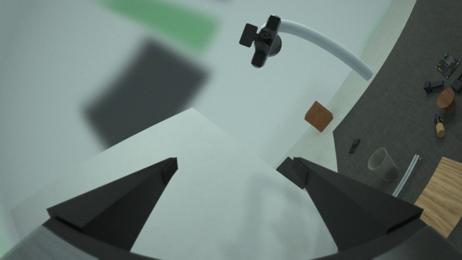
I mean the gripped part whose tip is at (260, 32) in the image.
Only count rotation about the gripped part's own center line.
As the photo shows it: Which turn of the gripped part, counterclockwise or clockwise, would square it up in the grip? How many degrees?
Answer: 30° clockwise
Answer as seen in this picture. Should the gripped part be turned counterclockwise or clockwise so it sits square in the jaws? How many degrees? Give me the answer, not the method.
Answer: 30° clockwise
